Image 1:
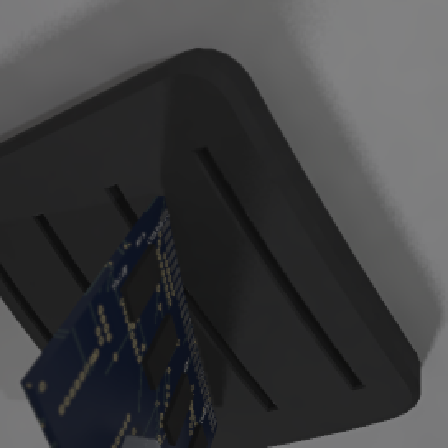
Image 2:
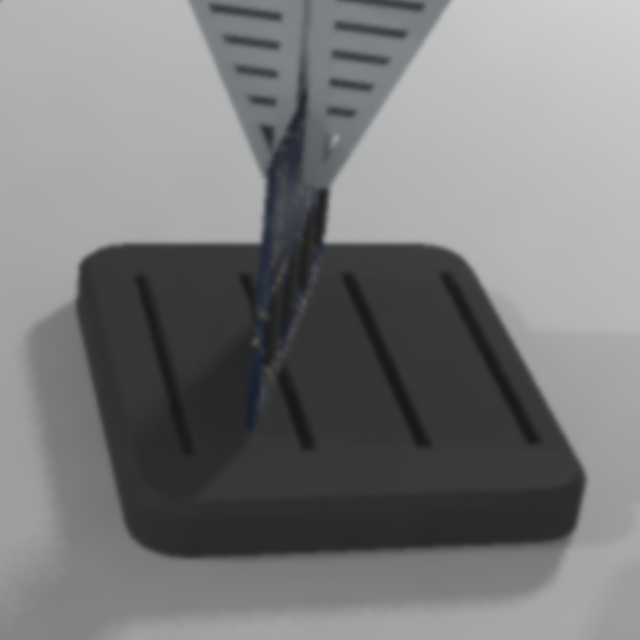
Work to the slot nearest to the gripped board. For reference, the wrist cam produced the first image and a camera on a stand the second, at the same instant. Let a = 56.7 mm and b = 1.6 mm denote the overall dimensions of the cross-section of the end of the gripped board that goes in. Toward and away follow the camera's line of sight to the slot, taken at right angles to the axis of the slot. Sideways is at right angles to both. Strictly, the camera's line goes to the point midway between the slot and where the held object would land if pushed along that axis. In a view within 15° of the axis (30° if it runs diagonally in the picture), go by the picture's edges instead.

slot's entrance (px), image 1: (195, 311)
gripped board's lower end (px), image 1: (188, 325)
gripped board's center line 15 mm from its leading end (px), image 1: (165, 378)
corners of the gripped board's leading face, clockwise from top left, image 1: (157, 199), (166, 199), (217, 421), (209, 420)
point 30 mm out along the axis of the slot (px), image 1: (140, 425)
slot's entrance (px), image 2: (274, 355)
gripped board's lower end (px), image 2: (286, 342)
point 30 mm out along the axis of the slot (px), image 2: (294, 202)
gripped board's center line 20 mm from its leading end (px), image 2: (295, 241)
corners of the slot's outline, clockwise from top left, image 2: (239, 274), (250, 274), (315, 447), (302, 448)
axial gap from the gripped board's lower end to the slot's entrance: 1.6 mm
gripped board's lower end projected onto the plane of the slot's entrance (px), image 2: (284, 350)
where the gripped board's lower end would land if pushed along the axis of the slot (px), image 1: (191, 320)

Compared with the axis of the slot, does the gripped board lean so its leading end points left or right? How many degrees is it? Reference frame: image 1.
1 degree left

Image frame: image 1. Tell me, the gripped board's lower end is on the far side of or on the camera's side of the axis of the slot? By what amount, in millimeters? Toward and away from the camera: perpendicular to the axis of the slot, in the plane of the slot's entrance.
2.7 mm to the far side

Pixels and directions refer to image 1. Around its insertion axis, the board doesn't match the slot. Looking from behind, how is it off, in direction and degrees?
Clockwise by 23°

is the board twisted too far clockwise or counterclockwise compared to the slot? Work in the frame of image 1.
clockwise
